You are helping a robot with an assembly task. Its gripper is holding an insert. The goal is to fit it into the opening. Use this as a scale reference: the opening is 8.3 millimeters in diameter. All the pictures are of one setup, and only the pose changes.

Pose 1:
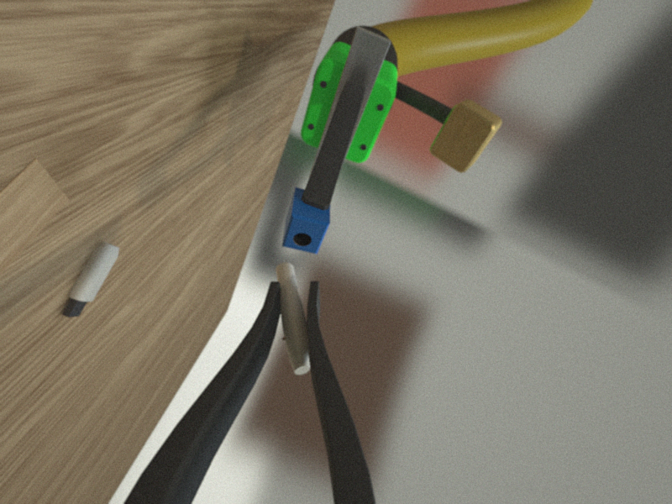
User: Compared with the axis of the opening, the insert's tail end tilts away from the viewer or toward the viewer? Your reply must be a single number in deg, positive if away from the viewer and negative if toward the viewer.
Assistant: 1
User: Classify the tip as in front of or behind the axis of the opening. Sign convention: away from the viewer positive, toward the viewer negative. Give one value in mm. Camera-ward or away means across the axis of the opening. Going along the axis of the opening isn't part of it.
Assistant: -0.6
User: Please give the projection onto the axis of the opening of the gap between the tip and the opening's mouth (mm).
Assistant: 19.4

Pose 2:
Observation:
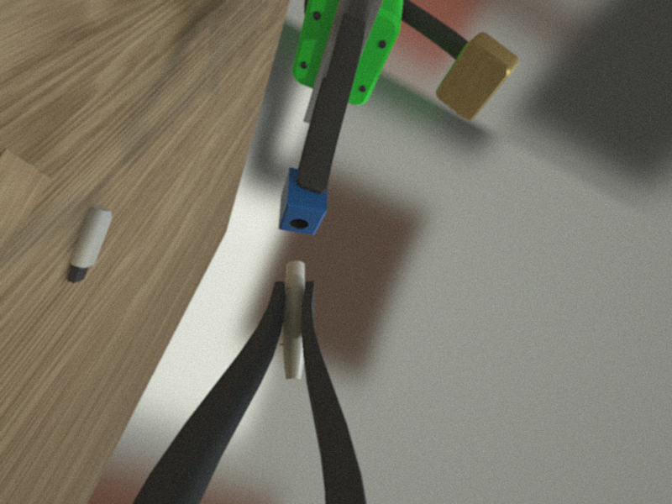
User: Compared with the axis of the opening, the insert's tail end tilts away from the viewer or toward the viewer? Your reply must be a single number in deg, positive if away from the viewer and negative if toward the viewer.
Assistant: 3
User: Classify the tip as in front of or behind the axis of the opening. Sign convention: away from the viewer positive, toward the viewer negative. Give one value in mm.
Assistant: -3.5
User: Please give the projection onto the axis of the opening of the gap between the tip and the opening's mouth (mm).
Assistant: 22.9

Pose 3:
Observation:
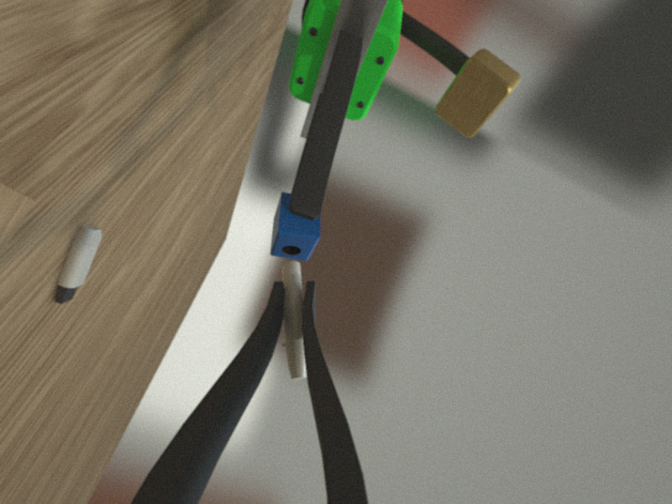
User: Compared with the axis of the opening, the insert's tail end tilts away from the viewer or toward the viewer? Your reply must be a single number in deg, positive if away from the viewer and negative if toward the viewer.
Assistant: 2
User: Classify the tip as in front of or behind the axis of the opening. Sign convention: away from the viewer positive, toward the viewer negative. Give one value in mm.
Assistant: -3.3
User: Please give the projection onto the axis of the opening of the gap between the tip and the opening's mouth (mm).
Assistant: 8.7

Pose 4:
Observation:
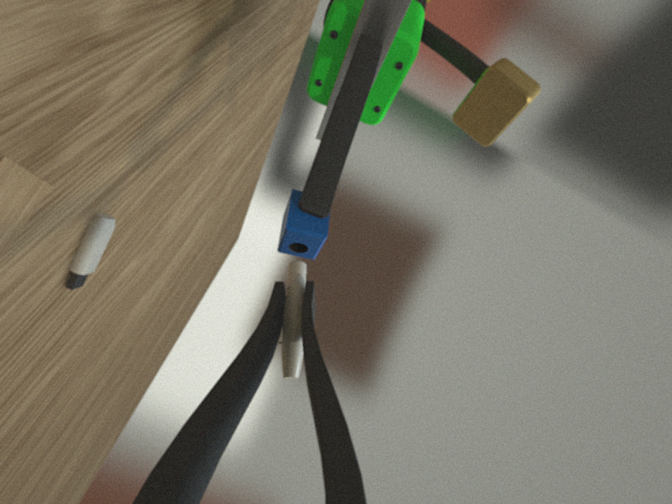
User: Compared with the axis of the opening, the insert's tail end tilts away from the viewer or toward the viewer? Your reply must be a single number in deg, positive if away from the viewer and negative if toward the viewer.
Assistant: 1
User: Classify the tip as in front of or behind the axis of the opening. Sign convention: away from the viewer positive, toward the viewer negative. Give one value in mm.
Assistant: -1.6
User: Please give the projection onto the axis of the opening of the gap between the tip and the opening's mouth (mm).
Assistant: 9.3

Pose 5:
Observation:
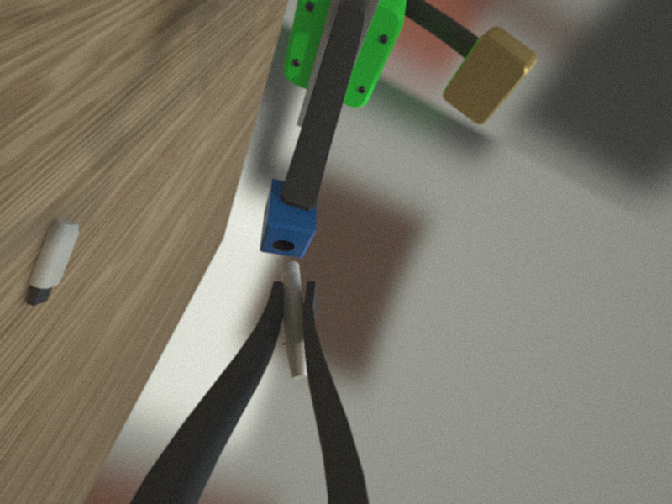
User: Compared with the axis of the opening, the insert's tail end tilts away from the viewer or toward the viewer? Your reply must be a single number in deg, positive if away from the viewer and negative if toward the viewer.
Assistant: -1
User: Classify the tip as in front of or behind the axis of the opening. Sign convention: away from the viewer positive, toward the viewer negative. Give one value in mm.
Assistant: 14.9
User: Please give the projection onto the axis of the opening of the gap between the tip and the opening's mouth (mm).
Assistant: 0.7

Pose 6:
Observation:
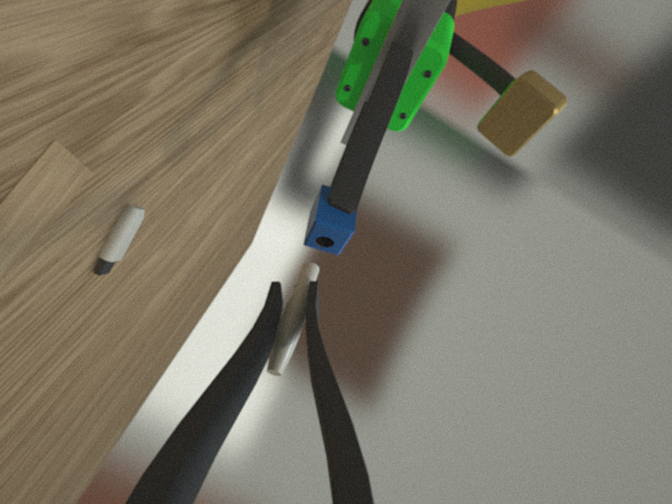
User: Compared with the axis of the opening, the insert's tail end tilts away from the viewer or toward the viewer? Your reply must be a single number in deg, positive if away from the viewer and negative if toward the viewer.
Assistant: -2
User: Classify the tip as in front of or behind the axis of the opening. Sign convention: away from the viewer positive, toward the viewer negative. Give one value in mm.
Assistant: -1.2
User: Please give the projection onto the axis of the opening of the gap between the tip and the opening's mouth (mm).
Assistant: 14.6

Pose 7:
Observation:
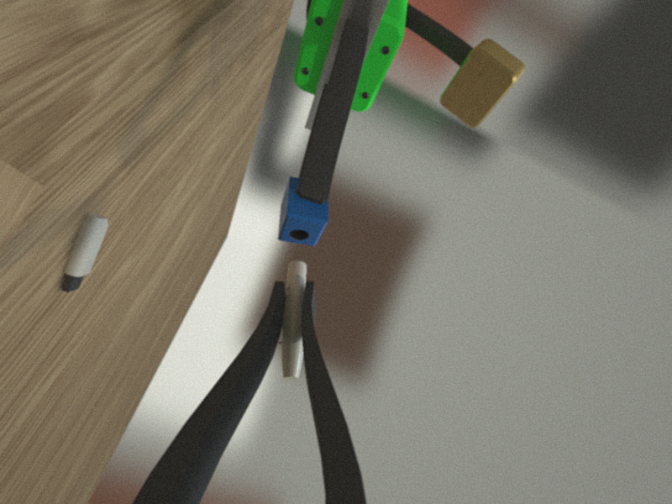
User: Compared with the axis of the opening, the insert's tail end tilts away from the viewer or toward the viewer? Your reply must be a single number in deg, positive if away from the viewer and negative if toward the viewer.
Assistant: 0
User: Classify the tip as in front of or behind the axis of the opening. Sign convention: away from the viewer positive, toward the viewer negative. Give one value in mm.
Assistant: 0.0
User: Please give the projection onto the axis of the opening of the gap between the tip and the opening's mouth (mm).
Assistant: 15.2

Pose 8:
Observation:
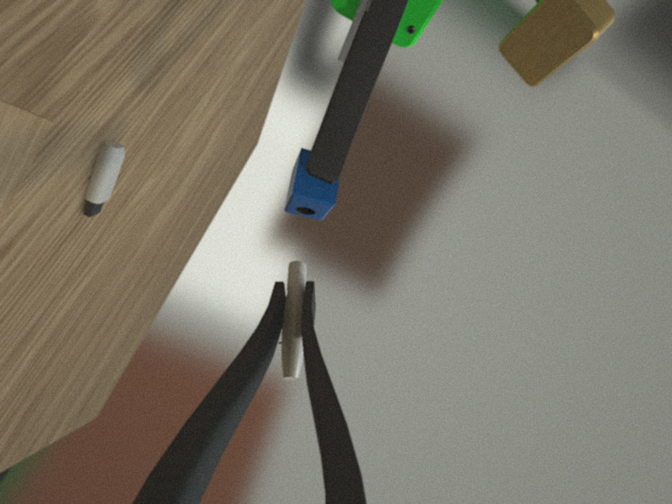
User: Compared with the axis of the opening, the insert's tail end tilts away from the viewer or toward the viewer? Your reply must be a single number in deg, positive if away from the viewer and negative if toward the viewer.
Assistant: -16
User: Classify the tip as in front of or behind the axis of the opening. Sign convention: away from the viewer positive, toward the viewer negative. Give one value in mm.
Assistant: 5.0
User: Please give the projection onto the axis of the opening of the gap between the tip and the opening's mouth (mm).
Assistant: 23.1
